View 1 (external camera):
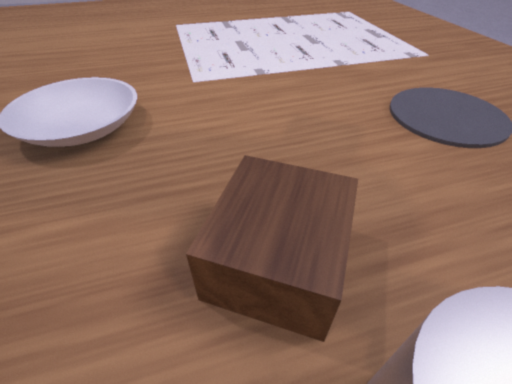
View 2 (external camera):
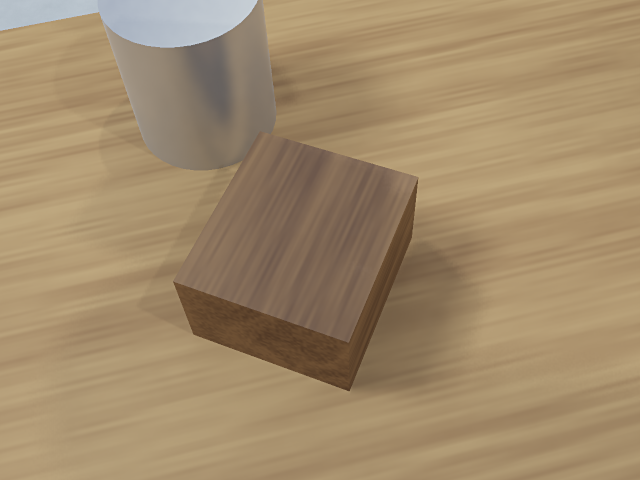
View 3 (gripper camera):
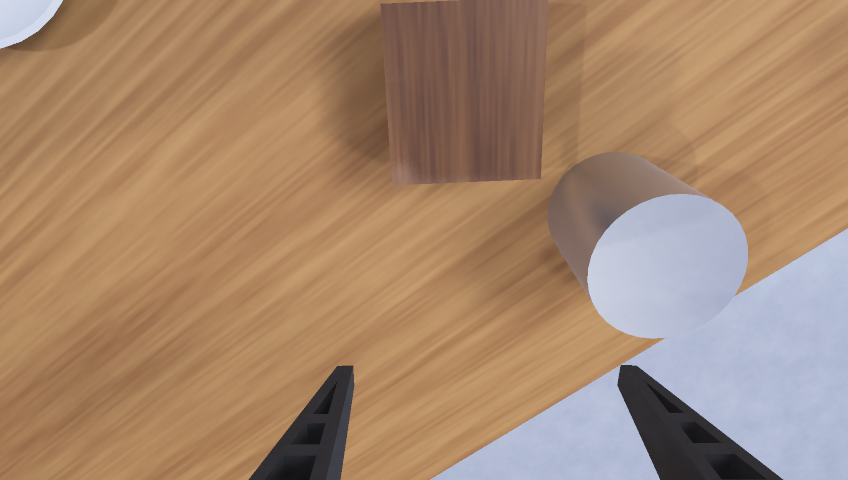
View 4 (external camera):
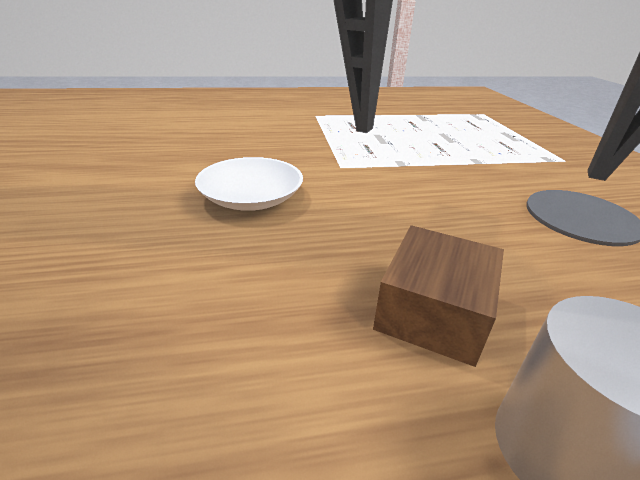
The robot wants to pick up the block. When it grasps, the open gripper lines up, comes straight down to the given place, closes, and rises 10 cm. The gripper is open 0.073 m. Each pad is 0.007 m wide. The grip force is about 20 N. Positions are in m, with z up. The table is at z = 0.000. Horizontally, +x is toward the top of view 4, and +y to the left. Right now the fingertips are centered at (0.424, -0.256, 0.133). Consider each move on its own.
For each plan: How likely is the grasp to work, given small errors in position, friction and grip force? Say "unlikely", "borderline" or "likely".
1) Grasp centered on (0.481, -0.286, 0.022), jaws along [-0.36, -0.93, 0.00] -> likely
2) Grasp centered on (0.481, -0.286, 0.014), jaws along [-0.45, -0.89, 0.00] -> likely
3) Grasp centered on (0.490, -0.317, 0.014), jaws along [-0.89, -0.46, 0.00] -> unlikely
